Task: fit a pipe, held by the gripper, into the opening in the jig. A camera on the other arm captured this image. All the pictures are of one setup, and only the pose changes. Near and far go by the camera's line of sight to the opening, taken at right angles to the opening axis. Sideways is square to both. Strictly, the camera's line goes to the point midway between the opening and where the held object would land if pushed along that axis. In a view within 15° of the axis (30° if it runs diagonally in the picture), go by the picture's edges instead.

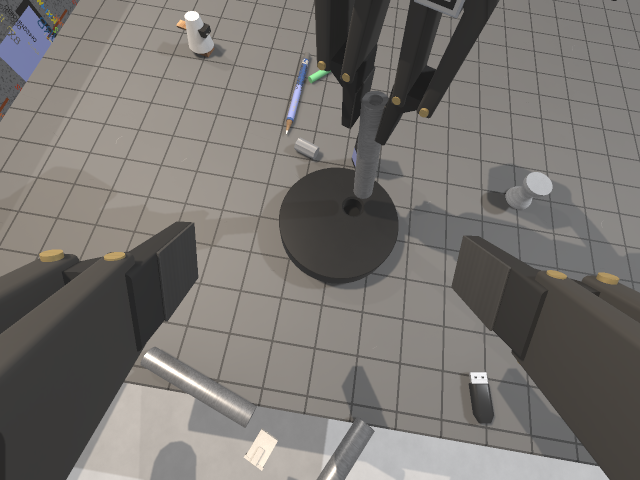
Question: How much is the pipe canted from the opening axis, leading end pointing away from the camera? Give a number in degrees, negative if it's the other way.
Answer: -3
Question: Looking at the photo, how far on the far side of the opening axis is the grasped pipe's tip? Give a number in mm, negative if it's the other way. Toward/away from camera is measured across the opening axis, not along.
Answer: 4.8
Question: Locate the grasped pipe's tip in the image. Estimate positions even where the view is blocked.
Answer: (363, 190)
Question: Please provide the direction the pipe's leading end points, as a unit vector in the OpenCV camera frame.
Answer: [0.05, 0.43, 0.90]

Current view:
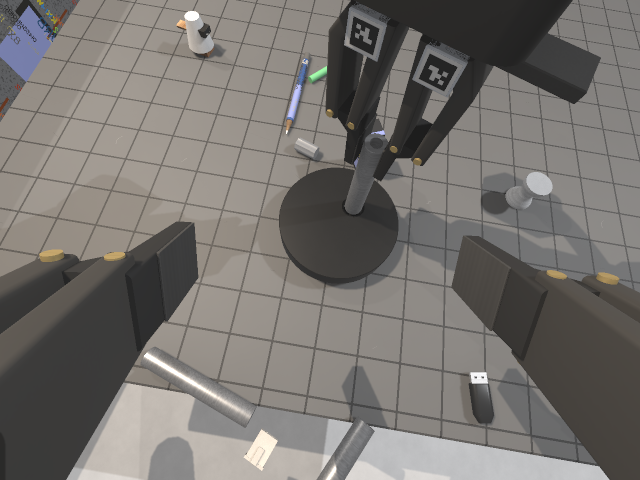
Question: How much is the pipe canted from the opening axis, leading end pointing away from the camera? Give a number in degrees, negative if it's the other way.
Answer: 0
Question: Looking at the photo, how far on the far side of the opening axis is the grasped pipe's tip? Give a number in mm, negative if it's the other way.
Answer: 0.0
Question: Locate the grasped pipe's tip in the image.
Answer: (353, 206)
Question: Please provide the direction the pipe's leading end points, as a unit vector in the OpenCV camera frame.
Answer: [-0.06, 0.34, 0.94]

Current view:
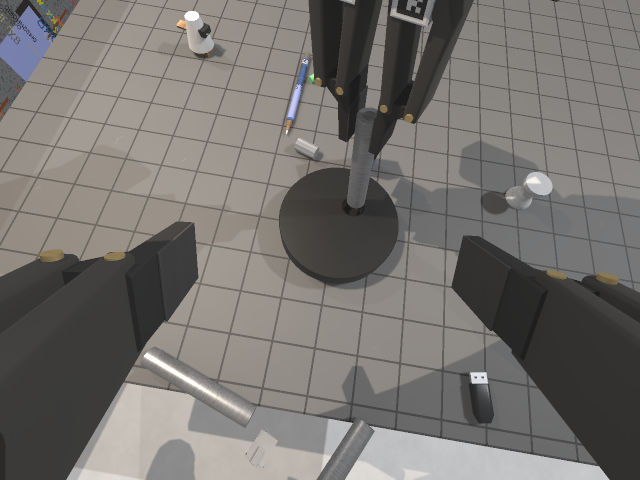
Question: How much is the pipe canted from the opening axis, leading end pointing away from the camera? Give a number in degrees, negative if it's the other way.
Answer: -6
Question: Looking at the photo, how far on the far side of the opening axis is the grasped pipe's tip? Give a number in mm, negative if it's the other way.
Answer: 1.9
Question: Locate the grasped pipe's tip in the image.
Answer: (355, 200)
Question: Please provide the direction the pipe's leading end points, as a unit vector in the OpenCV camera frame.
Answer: [0.01, 0.47, 0.88]

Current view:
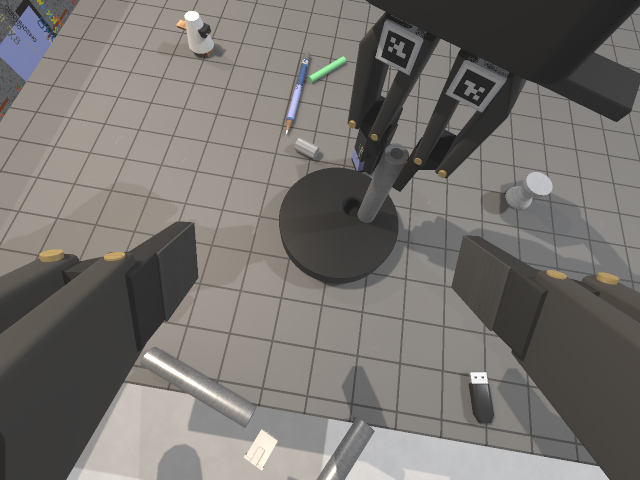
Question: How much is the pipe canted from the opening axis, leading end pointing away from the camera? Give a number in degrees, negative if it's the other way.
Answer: -1
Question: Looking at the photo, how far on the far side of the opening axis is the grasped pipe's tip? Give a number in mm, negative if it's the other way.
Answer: -2.9
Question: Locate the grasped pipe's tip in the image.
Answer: (366, 214)
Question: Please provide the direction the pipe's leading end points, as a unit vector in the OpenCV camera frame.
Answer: [-0.07, 0.35, 0.94]

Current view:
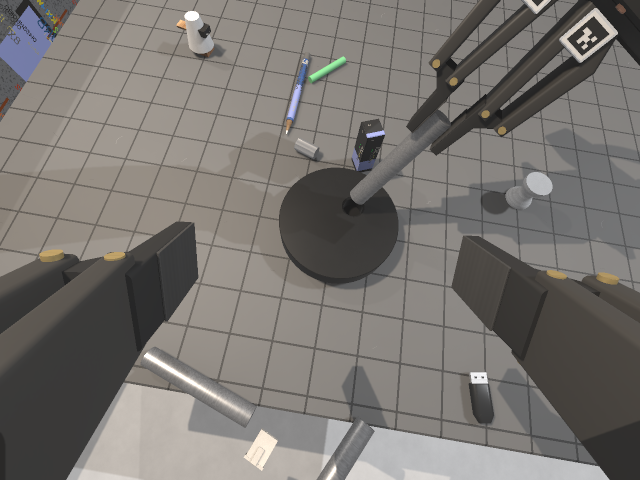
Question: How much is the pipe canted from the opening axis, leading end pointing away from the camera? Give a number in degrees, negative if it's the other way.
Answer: -24
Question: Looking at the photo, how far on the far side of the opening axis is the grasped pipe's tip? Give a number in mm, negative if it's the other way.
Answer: 3.8
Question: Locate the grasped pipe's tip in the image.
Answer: (357, 197)
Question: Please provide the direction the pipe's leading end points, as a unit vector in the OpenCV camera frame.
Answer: [-0.53, 0.48, 0.70]

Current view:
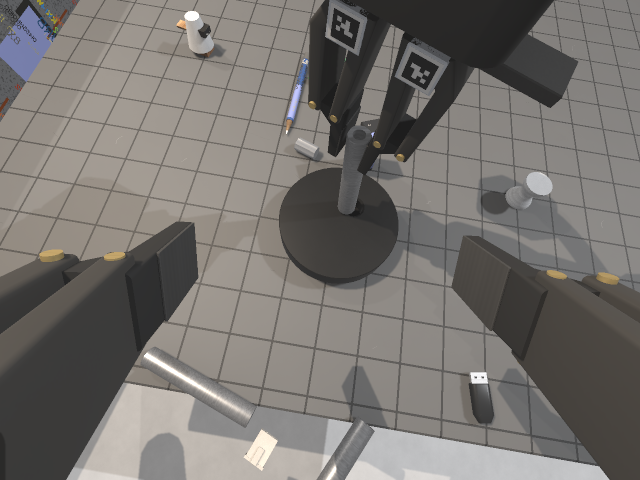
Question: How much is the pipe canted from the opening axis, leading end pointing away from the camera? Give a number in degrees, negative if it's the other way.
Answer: -2
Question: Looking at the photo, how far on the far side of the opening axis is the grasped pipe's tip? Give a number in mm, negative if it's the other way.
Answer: -3.4
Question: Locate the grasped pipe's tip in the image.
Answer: (346, 206)
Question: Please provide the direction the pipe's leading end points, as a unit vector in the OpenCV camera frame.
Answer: [-0.01, 0.40, 0.92]

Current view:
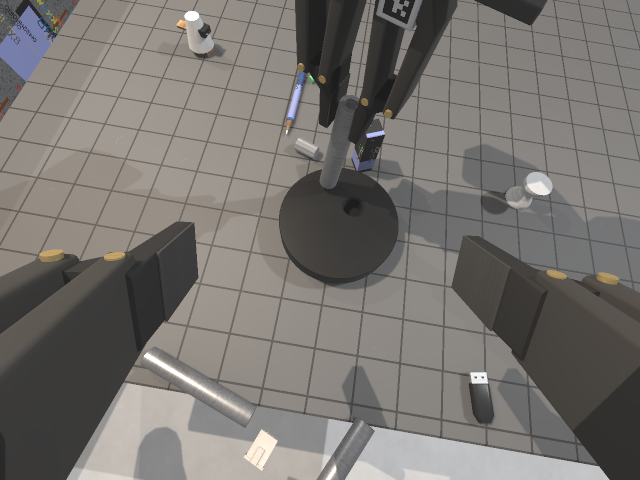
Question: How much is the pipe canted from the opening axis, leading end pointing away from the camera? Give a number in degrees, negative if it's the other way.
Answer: -2
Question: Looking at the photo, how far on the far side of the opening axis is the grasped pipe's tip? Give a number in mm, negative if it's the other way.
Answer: 15.3
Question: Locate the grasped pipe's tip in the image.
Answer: (328, 181)
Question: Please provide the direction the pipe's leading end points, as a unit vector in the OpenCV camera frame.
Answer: [-0.13, 0.36, 0.92]

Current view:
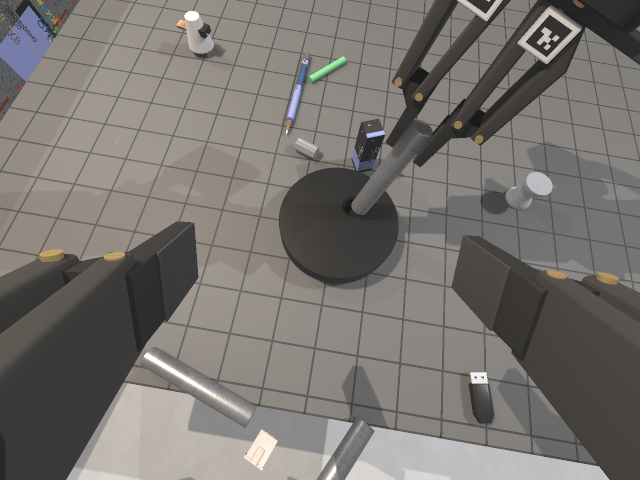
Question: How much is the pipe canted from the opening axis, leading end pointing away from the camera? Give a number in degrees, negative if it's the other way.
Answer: -16
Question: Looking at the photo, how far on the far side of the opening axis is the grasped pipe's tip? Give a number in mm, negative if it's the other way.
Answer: -1.7
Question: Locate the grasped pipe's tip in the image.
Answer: (359, 207)
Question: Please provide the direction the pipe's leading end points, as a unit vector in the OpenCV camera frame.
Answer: [-0.34, 0.48, 0.81]
